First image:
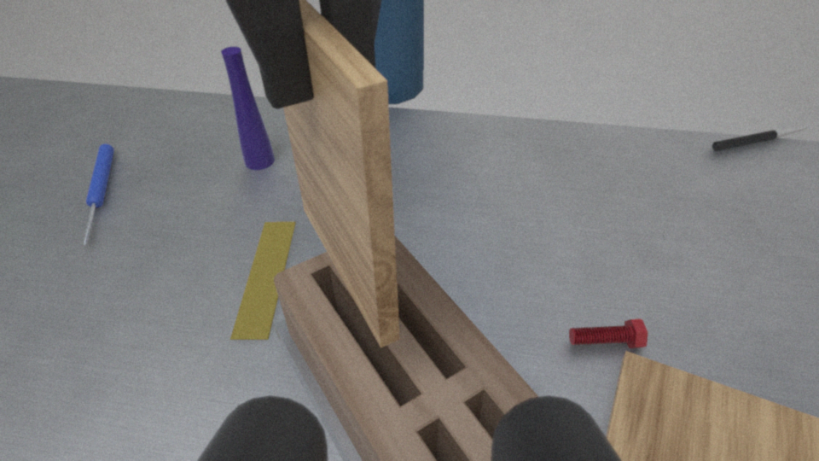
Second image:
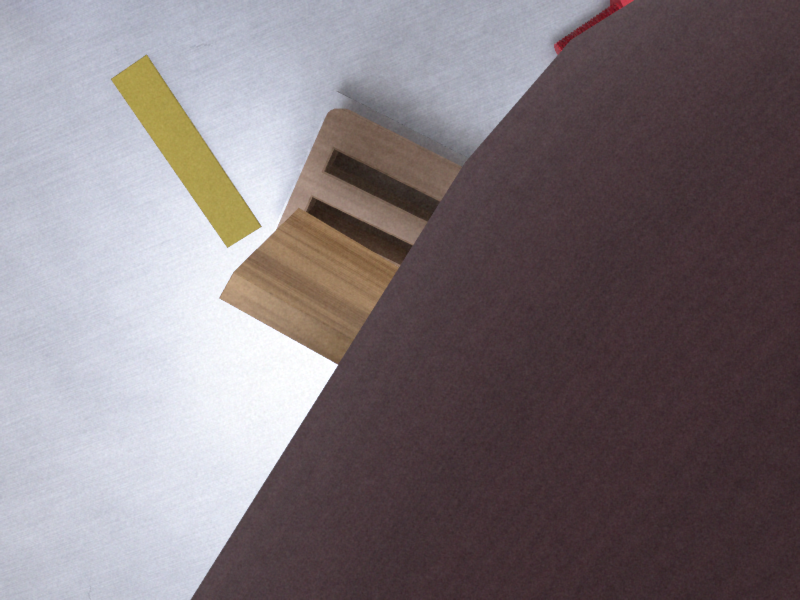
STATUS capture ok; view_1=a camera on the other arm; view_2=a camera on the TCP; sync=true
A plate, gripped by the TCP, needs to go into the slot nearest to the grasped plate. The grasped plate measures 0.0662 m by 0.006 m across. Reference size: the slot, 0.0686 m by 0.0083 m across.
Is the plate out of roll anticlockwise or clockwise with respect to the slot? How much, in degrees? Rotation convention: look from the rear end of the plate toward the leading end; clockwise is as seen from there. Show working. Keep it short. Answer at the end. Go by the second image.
Across its leading end, its midline runs from (294, 215) to (475, 323)
Matched to the slot, that would run from (289, 224) to (480, 315)
So it's rolled about 5° clockwise
So: 5 deg clockwise

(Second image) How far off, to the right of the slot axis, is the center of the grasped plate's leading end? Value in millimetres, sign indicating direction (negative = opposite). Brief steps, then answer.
Leading end at (387, 270), slot at (395, 250)
Gap along the axis ≈ 30.5 mm
Pushed straight in, it lands at (388, 250)
Its miss has a component of 6.9 px to the left
Scale that way ≈ 2.8 px/mm
Offset = 6.9 / 2.8 = 2.5 mm
So: -2.5

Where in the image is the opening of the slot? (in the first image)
(360, 326)

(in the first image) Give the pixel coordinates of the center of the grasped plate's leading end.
(346, 268)

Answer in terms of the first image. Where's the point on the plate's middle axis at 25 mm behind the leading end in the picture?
(338, 210)

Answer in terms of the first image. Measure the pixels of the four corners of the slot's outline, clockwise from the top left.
(310, 272), (328, 264), (421, 392), (400, 405)

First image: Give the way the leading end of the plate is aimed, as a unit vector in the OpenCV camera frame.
[0.02, 0.72, 0.69]

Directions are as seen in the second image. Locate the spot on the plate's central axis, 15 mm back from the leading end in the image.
(386, 283)

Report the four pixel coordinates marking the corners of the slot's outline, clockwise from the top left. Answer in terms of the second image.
(312, 197), (485, 280), (474, 300), (302, 218)

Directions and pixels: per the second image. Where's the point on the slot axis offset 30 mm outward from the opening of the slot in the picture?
(394, 270)

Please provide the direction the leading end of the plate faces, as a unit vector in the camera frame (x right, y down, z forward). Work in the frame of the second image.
[0.00, -0.28, 0.96]

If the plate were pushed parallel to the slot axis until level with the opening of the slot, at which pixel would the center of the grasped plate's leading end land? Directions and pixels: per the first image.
(354, 324)
